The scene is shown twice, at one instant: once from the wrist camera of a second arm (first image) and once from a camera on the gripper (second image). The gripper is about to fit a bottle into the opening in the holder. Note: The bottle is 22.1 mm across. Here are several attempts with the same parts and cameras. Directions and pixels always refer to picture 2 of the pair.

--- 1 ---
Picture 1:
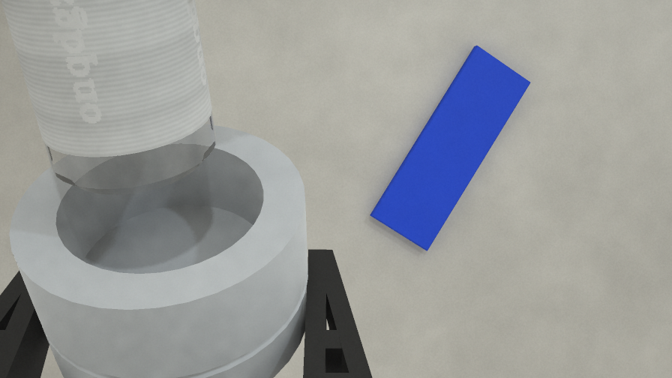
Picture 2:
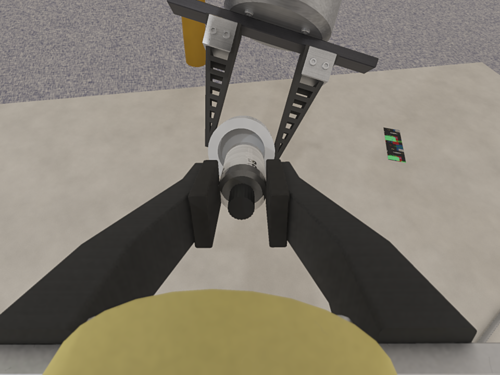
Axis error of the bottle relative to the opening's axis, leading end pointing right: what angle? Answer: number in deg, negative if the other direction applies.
-0.7

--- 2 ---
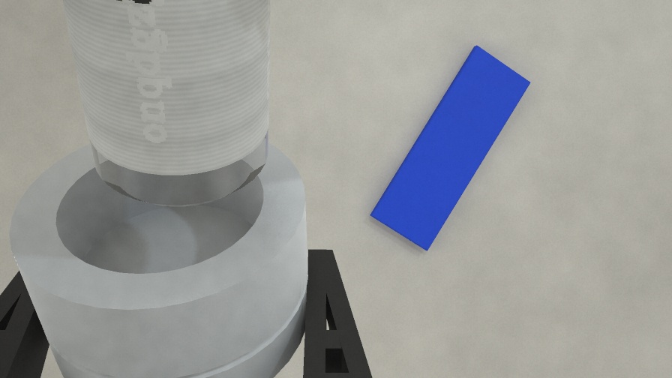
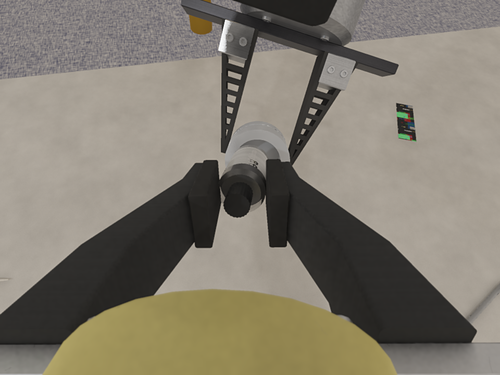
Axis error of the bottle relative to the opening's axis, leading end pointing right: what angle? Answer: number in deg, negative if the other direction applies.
3.9

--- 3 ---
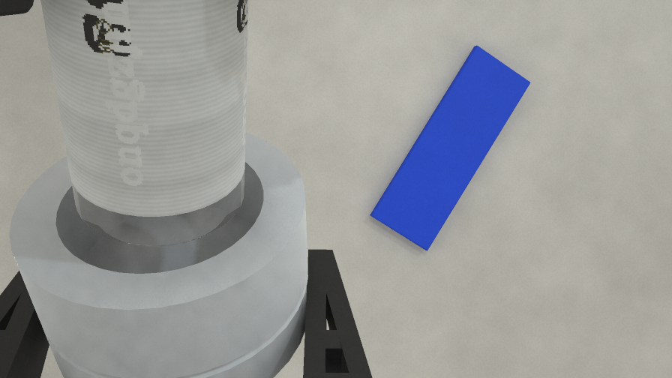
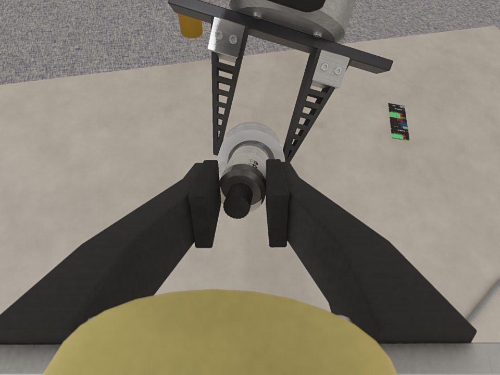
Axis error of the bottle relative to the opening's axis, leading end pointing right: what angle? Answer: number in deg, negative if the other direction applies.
5.7

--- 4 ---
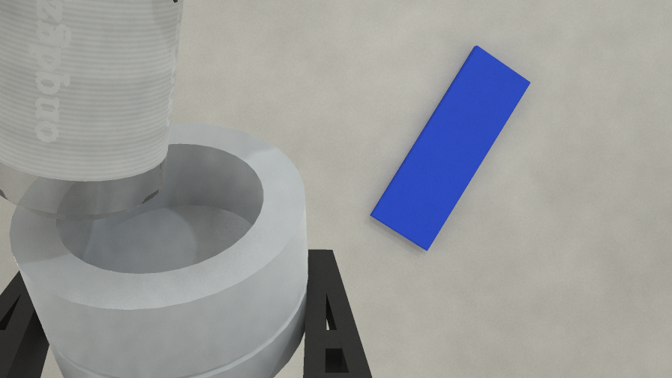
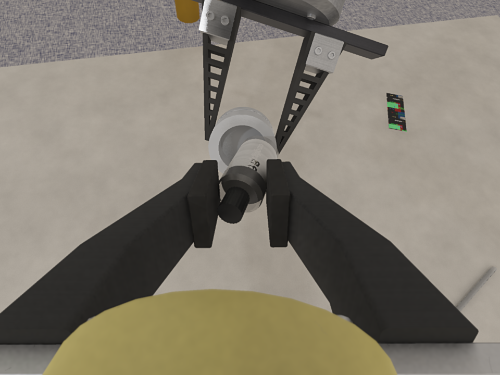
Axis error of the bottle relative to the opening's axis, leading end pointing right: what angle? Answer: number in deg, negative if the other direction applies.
14.4
